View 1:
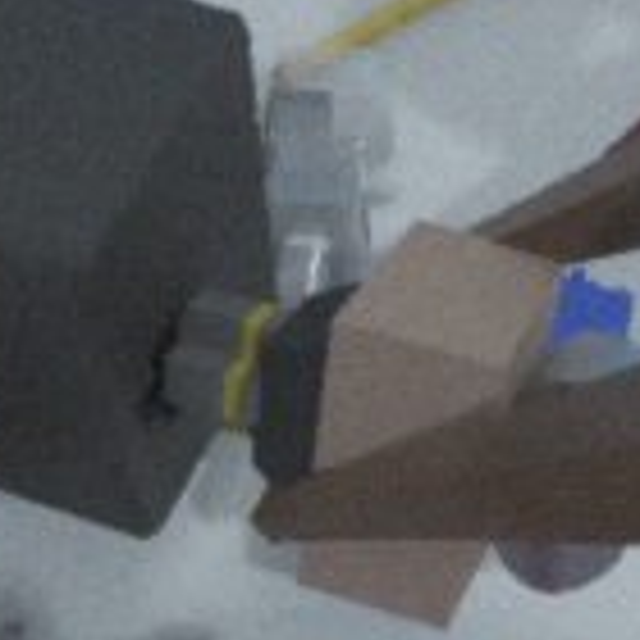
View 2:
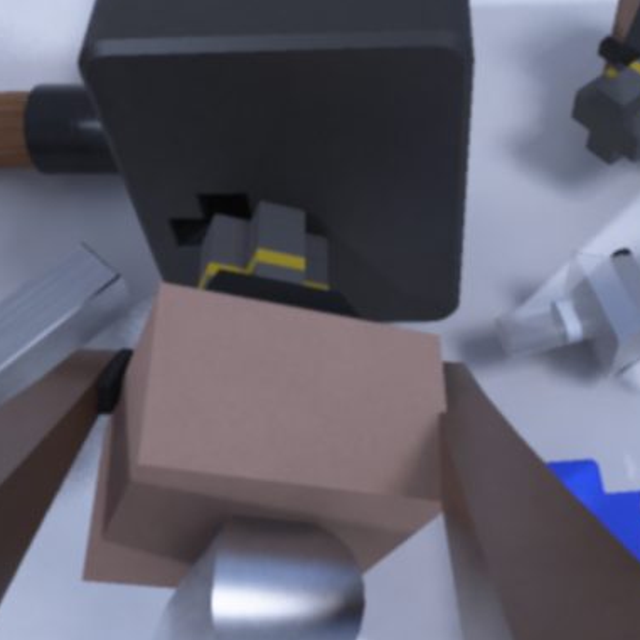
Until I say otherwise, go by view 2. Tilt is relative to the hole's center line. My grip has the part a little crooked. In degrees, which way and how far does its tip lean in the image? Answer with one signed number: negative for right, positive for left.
2.4°
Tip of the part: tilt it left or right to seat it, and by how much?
Right by 2.4°
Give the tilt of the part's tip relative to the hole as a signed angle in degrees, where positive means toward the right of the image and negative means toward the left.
-2.4°
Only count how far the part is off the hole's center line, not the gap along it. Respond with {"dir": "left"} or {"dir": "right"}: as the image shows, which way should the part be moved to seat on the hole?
{"dir": "left"}
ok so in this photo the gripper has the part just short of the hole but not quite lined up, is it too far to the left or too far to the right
too far to the right
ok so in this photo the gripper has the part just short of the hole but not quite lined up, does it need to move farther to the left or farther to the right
farther to the left
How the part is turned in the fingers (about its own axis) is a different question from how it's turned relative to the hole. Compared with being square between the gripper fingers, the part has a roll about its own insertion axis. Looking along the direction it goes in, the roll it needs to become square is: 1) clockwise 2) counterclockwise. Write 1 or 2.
2
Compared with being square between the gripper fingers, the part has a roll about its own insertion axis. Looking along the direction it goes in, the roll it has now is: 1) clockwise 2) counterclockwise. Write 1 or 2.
1
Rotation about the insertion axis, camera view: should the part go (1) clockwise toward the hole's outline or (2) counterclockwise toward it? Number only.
2
